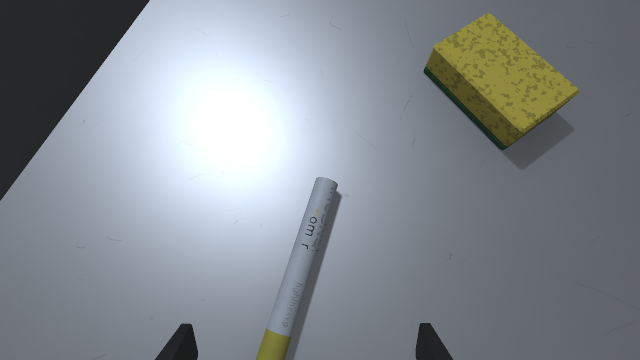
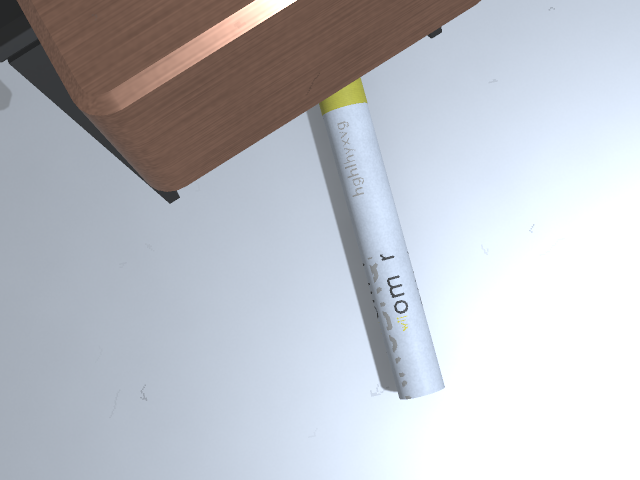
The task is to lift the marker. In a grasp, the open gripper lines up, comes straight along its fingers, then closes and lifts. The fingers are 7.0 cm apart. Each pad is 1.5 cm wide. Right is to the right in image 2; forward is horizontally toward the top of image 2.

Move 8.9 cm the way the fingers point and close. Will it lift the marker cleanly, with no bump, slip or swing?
No.
